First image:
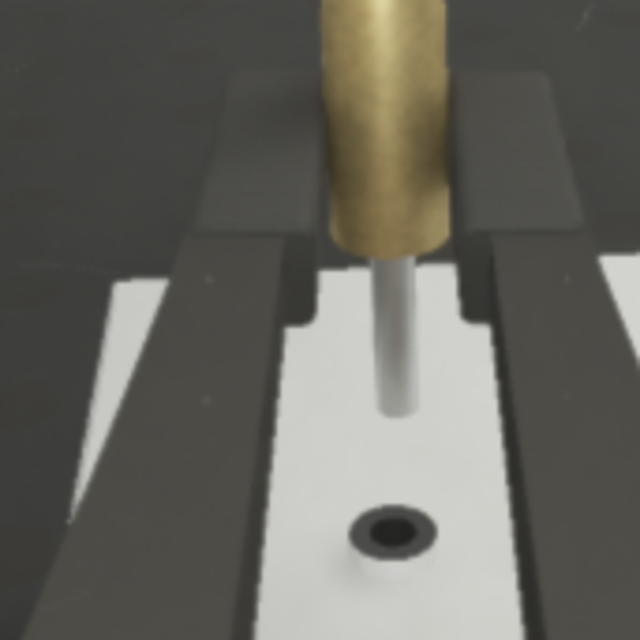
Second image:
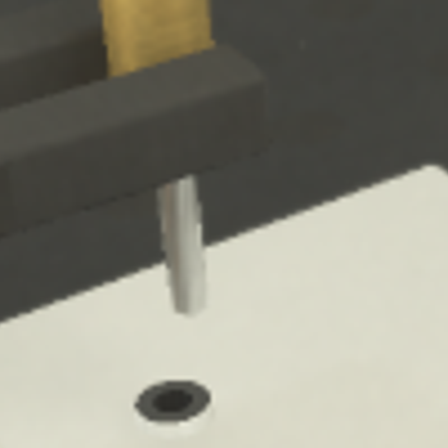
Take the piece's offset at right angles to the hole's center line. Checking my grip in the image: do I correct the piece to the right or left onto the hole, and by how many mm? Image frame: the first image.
Left, 0.7 mm
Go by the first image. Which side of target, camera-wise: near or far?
Far.
